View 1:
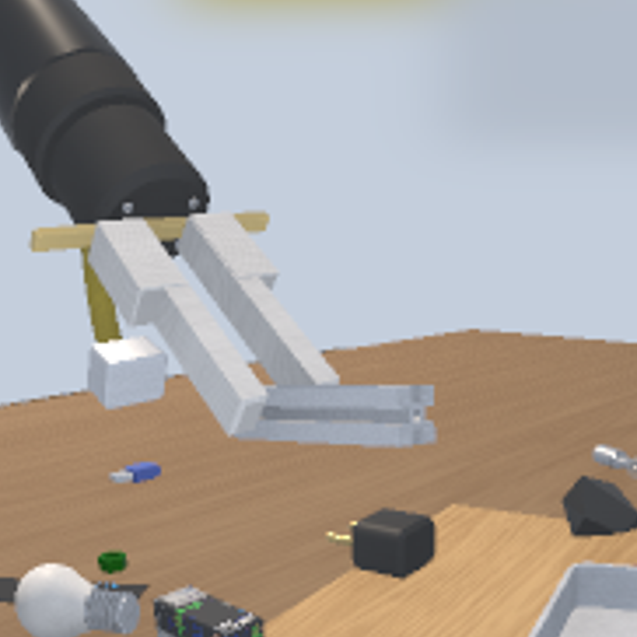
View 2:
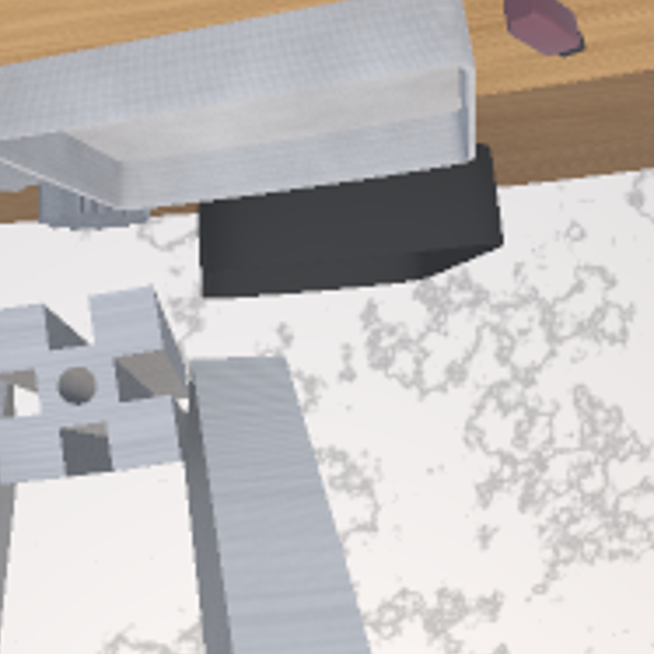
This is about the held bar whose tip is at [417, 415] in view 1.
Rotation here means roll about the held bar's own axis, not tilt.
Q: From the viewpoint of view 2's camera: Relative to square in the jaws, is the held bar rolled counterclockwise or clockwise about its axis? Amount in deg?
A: Counterclockwise, 8 deg
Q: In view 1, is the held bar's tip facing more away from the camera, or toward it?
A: Toward
